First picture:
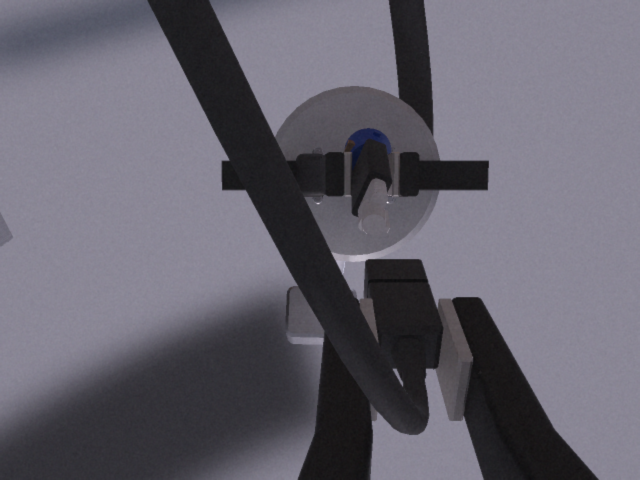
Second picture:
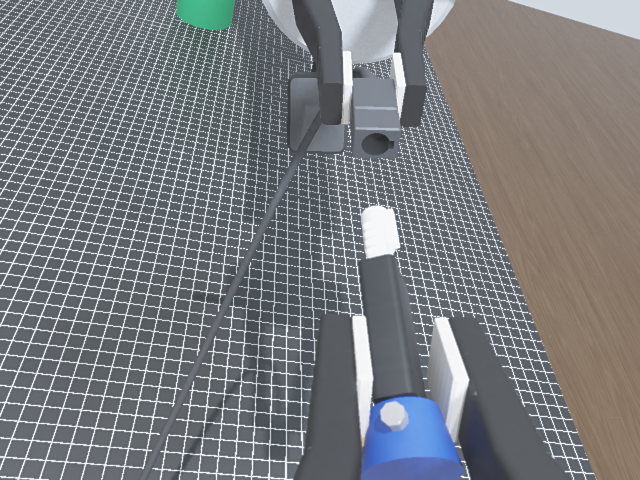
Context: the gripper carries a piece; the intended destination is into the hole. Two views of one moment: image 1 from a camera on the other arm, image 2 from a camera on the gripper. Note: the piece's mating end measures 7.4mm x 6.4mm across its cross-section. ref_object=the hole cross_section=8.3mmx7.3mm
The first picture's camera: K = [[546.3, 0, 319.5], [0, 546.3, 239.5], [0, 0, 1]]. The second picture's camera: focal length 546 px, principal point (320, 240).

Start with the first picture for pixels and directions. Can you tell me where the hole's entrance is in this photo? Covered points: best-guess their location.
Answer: (392, 278)

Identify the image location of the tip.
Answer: (374, 225)

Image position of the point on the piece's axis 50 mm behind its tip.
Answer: (368, 157)

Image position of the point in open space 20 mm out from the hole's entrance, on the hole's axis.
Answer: (382, 234)

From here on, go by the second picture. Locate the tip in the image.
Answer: (374, 215)

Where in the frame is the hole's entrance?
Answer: (375, 144)

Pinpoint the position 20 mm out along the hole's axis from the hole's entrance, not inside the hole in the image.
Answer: (380, 199)

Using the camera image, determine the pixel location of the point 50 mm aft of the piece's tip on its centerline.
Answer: (406, 435)

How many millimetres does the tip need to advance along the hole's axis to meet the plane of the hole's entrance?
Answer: 25.5 mm

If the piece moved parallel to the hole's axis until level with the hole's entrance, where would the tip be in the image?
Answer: (369, 143)

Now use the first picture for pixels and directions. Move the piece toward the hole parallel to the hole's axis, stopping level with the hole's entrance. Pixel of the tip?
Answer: (384, 279)

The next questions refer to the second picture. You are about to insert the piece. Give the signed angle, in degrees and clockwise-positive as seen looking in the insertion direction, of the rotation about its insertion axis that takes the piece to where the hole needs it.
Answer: +21°

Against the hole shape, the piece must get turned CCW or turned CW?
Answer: CW

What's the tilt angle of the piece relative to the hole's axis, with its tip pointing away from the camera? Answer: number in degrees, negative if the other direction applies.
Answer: -1

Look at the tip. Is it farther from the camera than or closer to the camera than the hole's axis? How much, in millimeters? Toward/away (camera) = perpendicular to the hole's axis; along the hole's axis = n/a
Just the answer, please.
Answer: Closer, 0.4 mm

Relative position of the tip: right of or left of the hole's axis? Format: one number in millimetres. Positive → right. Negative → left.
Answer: -1.6

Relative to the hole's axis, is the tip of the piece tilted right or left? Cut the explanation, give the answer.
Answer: Left

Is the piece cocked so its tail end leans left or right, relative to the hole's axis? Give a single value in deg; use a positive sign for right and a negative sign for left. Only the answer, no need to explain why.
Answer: +3

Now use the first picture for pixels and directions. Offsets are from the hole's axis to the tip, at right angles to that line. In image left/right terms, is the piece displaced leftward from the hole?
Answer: Yes

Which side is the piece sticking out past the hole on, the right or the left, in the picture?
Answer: left
